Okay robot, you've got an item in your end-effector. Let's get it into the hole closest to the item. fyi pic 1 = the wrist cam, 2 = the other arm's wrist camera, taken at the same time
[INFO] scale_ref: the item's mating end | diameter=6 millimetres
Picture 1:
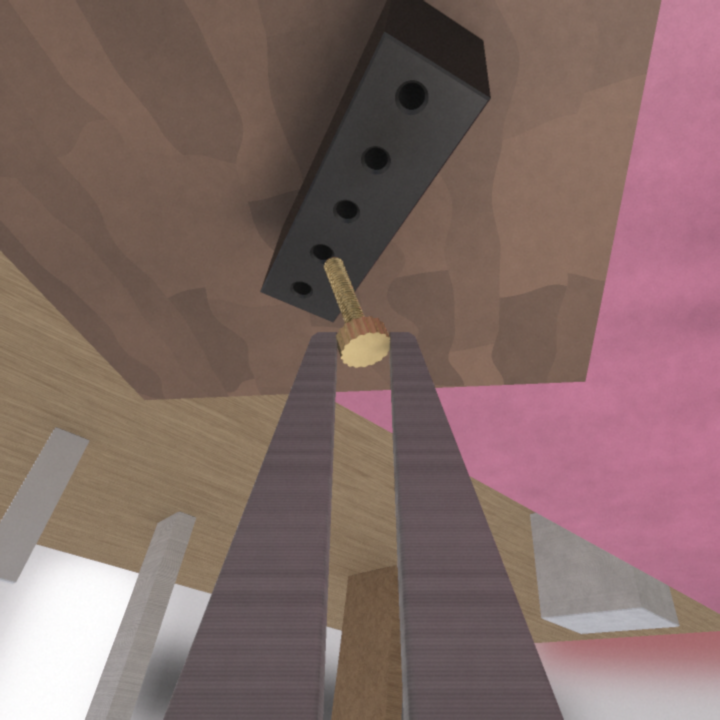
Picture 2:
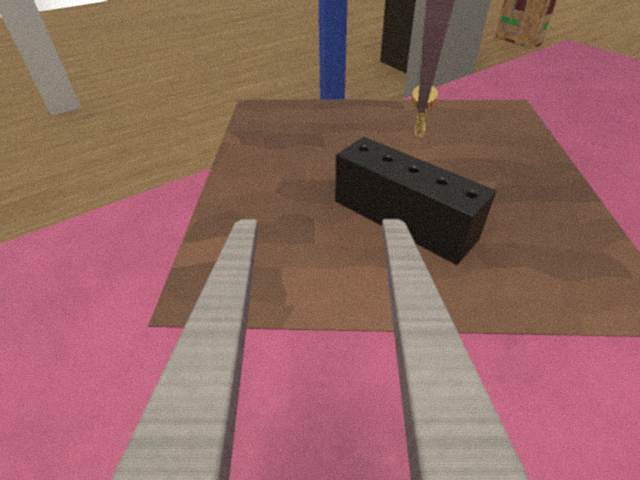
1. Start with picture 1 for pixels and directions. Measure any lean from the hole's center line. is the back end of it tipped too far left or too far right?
right
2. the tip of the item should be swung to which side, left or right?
right
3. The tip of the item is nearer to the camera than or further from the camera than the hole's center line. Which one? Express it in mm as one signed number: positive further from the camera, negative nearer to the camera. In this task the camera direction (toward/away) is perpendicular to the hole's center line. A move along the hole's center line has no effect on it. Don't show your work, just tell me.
0.5
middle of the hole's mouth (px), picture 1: (346, 211)
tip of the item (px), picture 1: (333, 264)
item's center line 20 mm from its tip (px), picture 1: (350, 309)
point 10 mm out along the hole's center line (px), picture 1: (342, 229)
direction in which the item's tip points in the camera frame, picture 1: [-0.29, -0.76, 0.59]
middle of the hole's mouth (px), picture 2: (413, 169)
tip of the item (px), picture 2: (419, 133)
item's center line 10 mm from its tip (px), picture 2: (420, 123)
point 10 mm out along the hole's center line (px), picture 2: (416, 157)
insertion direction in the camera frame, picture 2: [0.01, 0.72, 0.69]
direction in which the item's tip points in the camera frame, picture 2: [0.13, 0.41, 0.90]
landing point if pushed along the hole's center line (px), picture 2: (413, 168)
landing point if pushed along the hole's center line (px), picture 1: (344, 212)
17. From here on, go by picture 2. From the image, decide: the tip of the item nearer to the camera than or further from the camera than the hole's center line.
further
